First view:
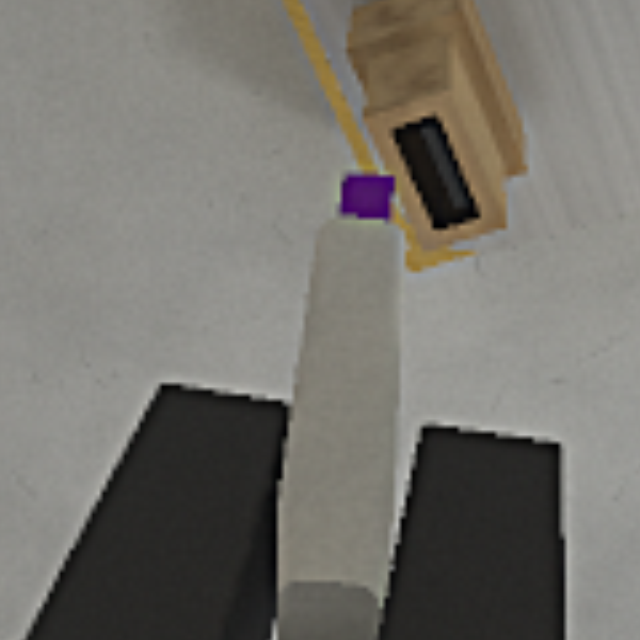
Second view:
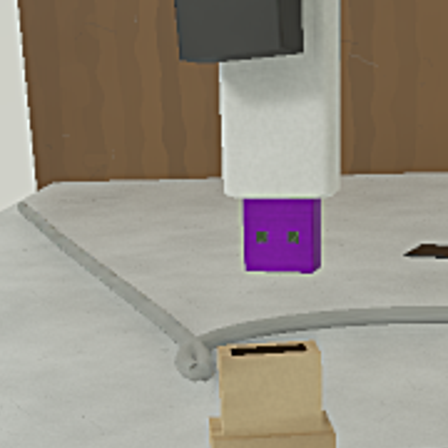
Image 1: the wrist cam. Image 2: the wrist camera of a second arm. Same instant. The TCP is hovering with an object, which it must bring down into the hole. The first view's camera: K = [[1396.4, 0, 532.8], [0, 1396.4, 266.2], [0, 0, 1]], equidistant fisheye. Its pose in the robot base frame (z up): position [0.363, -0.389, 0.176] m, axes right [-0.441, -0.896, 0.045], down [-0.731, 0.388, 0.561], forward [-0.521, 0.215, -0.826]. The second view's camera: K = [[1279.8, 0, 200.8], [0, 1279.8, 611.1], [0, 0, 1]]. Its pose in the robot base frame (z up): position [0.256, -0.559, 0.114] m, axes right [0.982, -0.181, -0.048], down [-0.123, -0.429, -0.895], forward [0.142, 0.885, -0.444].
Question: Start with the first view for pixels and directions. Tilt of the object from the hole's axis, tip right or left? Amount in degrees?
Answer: 0.0 deg

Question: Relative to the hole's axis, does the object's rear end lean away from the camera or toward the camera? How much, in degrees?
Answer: 0.0 deg

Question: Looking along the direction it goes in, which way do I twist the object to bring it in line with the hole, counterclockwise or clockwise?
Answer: Twist it 25.3° counterclockwise.

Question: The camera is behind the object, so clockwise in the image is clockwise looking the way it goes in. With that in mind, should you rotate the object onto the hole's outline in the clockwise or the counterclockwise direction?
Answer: Rotate it in the counterclockwise direction.

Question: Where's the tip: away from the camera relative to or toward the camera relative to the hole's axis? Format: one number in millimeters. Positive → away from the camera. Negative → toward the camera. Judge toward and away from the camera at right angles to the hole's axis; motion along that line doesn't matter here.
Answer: -0.6

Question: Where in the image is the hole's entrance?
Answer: (436, 174)

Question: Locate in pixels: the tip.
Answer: (365, 229)

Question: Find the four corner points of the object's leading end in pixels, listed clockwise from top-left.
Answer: (343, 170), (394, 174), (386, 286), (338, 282)

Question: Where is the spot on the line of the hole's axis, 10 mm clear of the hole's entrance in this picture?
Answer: (434, 229)

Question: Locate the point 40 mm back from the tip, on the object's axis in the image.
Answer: (336, 550)

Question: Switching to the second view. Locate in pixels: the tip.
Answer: (282, 269)

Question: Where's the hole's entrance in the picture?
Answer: (268, 349)

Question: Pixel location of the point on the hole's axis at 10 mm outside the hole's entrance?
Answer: (267, 288)

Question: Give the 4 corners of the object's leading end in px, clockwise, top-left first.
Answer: (244, 271), (253, 265), (321, 268), (313, 273)

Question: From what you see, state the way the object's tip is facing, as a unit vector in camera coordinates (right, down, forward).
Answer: [0.05, 0.89, 0.44]

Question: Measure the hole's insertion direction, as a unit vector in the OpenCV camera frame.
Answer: [0.05, 0.89, 0.44]

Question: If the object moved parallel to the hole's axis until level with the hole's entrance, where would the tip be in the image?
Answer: (284, 340)

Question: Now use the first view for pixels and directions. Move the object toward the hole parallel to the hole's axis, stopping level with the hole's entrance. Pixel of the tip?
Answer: (372, 164)
